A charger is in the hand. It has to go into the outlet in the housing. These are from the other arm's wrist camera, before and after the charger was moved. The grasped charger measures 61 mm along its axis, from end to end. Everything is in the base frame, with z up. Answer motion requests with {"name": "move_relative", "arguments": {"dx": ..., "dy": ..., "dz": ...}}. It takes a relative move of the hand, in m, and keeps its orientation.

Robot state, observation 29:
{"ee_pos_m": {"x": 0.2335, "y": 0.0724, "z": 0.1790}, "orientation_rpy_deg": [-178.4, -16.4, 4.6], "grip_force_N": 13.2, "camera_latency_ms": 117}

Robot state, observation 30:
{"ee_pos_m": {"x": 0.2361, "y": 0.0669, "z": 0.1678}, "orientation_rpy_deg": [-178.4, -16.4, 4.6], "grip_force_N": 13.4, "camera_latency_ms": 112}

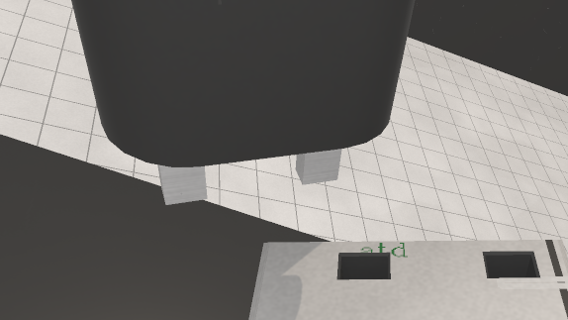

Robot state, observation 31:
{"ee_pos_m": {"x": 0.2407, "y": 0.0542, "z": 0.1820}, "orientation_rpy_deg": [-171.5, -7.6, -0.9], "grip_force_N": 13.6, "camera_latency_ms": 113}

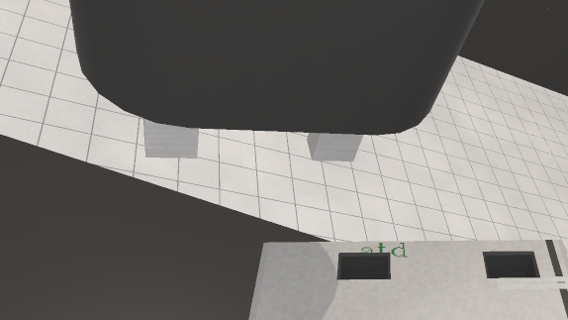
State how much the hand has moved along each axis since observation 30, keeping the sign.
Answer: {"x": 0.0046, "y": -0.0127, "z": 0.0142}
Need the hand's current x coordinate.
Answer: 0.2407 m
